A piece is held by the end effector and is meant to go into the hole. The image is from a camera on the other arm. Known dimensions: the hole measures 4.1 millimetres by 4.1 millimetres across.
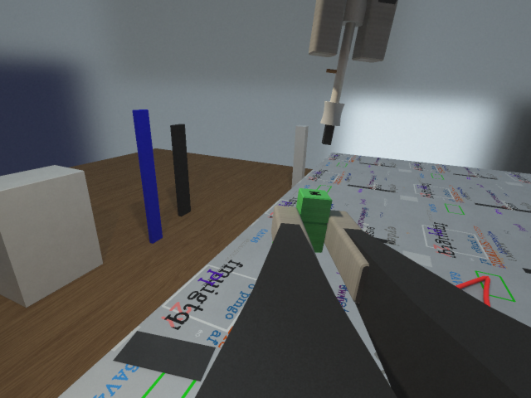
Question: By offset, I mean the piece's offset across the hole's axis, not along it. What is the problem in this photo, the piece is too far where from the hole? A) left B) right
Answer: B

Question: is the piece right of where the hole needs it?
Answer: yes

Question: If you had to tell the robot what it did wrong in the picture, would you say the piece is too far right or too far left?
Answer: I'd say it's too far right.

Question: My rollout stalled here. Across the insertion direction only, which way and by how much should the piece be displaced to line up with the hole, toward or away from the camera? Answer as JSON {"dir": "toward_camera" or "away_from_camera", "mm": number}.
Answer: {"dir": "toward_camera", "mm": 25.3}

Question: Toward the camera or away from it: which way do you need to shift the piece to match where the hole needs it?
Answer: Toward

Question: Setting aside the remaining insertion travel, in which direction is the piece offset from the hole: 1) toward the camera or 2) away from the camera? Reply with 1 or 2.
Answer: 2
